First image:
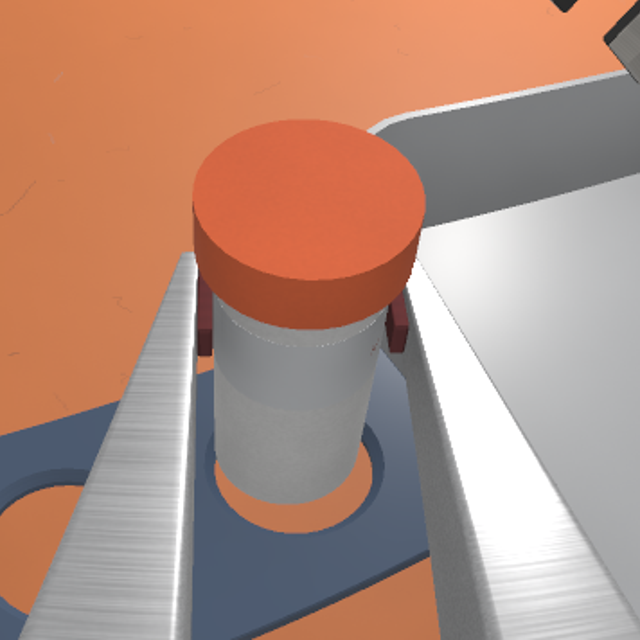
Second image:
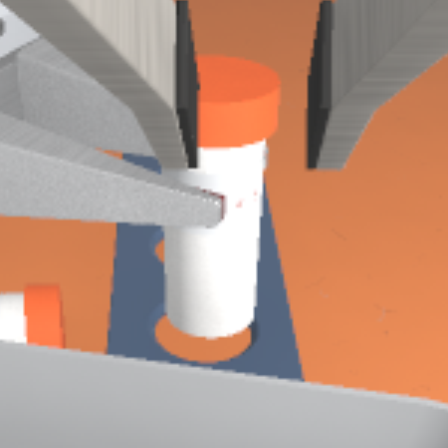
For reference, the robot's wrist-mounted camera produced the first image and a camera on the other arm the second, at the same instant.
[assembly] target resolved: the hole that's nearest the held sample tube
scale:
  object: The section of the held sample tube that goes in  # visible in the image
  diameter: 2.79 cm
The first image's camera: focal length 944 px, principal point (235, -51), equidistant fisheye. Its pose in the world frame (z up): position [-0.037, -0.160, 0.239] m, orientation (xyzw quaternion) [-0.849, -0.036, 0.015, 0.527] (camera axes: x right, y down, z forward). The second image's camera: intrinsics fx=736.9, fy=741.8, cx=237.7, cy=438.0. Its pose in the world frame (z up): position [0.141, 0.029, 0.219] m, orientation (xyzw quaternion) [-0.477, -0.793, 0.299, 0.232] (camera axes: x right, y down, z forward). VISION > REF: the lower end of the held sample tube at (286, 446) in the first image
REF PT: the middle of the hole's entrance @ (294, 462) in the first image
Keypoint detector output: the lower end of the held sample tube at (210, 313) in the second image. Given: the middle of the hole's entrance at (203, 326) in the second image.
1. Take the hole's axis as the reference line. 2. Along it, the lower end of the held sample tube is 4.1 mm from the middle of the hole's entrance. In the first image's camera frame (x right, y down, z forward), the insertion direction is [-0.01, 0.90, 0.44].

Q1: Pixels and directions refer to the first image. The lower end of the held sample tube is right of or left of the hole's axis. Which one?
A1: Left
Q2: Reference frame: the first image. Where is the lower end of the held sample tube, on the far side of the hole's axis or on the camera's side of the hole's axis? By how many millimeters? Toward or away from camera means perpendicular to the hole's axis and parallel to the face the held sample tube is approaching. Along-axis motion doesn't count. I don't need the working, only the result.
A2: Far side, 1 mm
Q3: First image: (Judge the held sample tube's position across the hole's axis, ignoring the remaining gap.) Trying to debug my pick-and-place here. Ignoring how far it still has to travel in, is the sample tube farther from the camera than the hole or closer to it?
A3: Farther
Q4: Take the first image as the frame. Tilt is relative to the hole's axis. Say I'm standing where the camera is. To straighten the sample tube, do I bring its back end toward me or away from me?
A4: Away
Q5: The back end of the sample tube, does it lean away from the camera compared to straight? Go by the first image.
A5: No
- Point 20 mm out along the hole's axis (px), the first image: (300, 405)
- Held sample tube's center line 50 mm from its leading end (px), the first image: (301, 286)
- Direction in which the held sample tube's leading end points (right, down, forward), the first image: [-0.01, 0.87, 0.49]
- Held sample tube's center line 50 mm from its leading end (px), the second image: (212, 159)
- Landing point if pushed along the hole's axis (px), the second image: (209, 324)
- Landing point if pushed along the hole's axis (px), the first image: (285, 457)
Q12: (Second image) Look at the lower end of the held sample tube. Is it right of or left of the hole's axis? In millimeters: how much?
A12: Right, 2 mm
